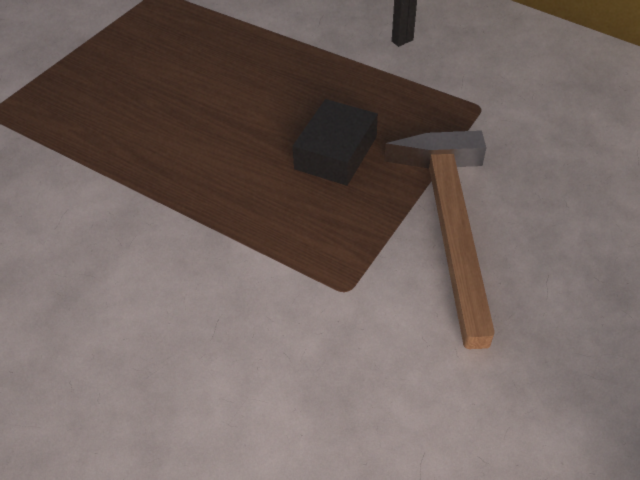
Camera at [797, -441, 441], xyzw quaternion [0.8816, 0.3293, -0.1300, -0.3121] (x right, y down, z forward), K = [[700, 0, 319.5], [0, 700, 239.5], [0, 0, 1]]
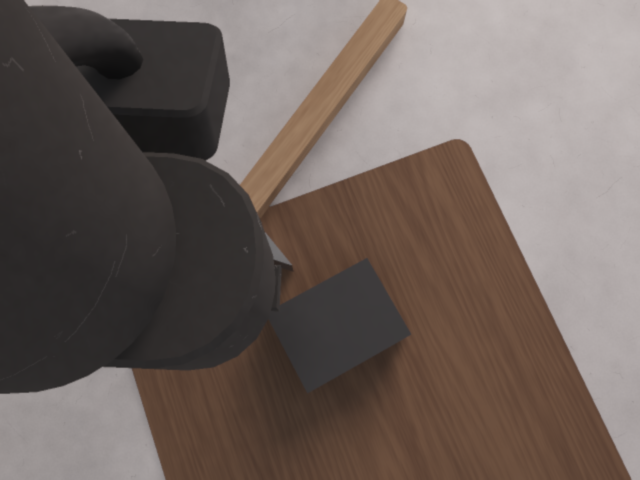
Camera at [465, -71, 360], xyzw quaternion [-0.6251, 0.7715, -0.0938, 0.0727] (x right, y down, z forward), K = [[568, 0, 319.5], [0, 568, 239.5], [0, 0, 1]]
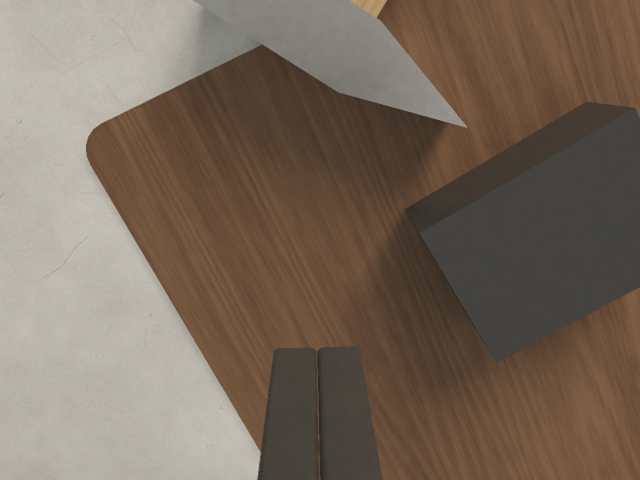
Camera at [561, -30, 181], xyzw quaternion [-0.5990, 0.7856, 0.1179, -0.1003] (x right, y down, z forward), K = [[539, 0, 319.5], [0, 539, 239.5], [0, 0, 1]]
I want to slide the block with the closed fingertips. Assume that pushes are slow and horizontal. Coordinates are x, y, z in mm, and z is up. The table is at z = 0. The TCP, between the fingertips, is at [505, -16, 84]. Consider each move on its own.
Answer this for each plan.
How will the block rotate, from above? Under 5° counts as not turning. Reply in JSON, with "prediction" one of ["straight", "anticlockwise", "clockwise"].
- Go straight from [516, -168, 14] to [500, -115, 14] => {"prediction": "straight"}
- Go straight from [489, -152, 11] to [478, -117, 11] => {"prediction": "clockwise"}
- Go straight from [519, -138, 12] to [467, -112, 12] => {"prediction": "clockwise"}
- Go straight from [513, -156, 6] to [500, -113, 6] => {"prediction": "straight"}
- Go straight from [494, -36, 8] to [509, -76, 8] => {"prediction": "clockwise"}
